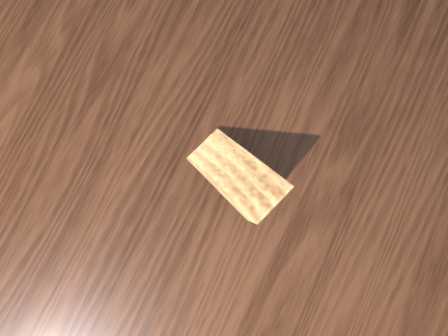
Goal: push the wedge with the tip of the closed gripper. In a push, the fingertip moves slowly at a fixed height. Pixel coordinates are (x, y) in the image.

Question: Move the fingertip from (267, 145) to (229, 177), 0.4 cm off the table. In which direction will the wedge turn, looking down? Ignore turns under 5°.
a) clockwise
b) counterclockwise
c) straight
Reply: b
